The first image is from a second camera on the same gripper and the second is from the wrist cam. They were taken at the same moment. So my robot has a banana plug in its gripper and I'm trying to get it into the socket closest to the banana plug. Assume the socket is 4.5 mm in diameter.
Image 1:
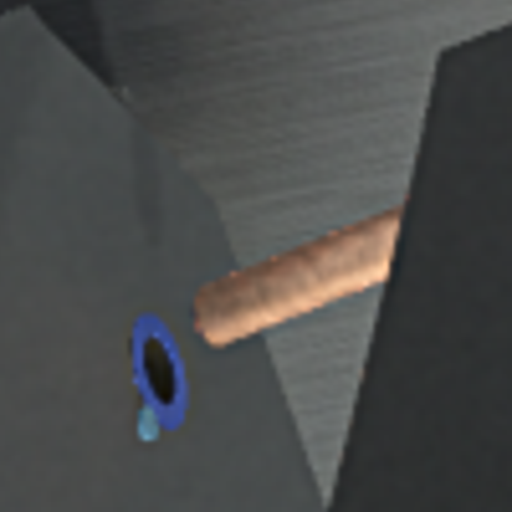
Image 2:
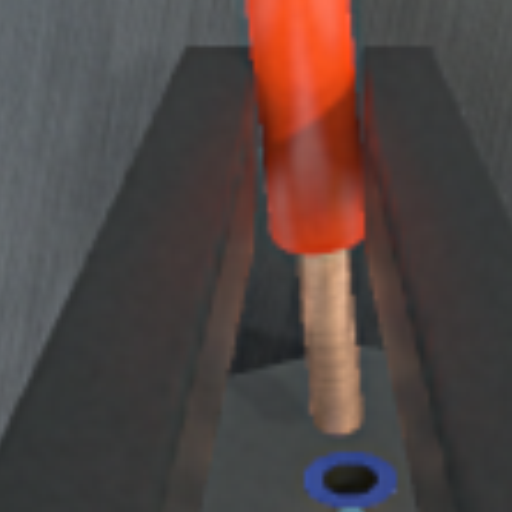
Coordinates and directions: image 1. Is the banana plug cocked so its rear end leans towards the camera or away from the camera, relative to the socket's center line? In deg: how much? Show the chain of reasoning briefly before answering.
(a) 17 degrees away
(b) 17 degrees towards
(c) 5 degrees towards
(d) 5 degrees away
If it were straight, the banana plug would be seen about 67° from end-on
It's seen about 62° from end-on
Its rear end leans 67 - 62 = 5° towards the camera, so its tip points away from the camera
Answer: c
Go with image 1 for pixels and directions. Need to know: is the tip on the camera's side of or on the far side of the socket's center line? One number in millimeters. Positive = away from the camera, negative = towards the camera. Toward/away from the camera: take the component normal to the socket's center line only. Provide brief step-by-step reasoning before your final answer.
Image 1: tip at (204, 318), socket at (159, 370)
Image 2: tip at (338, 424), socket at (349, 479)
Let g be the gap along the axis, d the offset away from image 1's camera, and s the offset downward in image 1
s ≈ -2.1 mm
In image 1 it looks 3.7 mm out along the axis: 0.91 g + 0.41 d = 3.7
In image 2 it looks -0.8 mm across the axis (right is positive): 0.54 d + 0.84 s = -0.8
Solving: g = 3.3 mm, d = 1.8 mm
Answer: 1.8
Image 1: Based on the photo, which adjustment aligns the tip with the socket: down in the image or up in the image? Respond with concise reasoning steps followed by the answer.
Tip at (204, 318), socket at (159, 370)
Gap along the axis ≈ 3.2 mm
Pushed straight in, it lands at (160, 334)
Its miss has a component of 33.3 px up in the image
Scale that way ≈ 15.81 px/mm
Offset = 33.3 / 15.81 = 2.1 mm
Answer: down
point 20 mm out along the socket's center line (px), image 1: (435, 267)
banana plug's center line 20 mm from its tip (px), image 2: (317, 205)
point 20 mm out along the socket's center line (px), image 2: (346, 250)
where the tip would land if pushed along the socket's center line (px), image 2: (339, 460)
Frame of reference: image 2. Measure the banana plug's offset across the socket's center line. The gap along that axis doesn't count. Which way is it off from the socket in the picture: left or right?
Left
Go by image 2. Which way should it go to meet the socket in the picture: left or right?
Right
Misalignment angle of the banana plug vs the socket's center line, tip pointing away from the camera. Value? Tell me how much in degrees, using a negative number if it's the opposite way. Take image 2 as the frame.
4
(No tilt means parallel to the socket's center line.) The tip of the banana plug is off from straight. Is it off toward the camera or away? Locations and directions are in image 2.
away
